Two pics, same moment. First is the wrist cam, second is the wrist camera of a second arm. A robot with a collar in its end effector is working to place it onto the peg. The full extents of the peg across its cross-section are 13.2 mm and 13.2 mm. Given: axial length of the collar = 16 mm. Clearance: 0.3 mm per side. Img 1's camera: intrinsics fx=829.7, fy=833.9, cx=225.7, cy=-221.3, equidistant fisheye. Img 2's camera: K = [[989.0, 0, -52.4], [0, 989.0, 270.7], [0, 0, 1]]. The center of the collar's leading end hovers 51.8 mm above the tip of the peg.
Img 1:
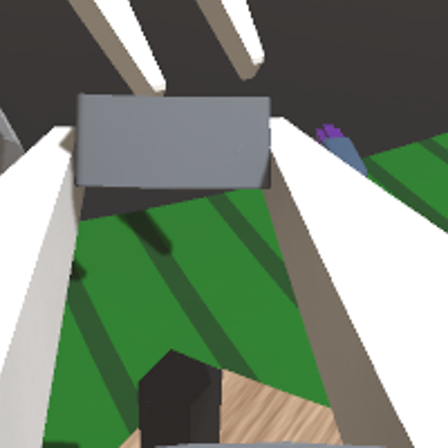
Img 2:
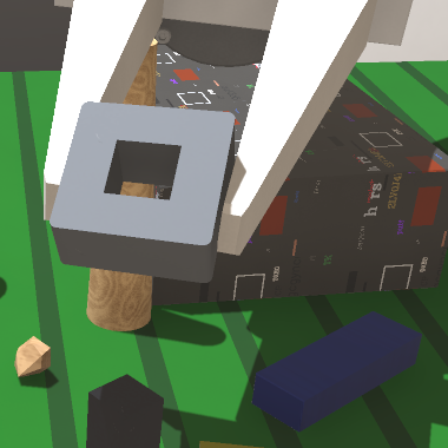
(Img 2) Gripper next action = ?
Tilt the collar's top 6.0 deg right and 31.8 deg to the far side, pivoting on its bottom. Roll it 35.0 deg clockwise, as seen from its top. Shift the collar 2.0 mm left and 0.8 mm to the far side. Then push it straight on.
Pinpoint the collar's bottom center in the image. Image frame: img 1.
(170, 187)
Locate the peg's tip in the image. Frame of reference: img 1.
(180, 376)
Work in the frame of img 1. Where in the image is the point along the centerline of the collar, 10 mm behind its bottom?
(170, 135)
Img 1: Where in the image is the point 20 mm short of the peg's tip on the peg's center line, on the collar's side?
(180, 312)
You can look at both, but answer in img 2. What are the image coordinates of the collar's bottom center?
(147, 210)
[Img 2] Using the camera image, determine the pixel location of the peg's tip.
(126, 395)
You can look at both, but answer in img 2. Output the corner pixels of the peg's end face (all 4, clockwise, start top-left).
(88, 392), (127, 373), (164, 398), (124, 418)
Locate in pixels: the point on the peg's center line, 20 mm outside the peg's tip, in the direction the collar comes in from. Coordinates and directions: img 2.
(130, 327)
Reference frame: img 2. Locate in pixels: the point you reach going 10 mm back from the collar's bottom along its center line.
(144, 185)
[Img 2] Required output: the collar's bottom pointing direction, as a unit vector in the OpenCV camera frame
[0.23, 0.49, 0.84]
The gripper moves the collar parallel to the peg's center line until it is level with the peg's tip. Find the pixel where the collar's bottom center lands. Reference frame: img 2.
(134, 397)
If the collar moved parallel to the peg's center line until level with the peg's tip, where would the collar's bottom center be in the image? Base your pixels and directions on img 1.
(170, 375)
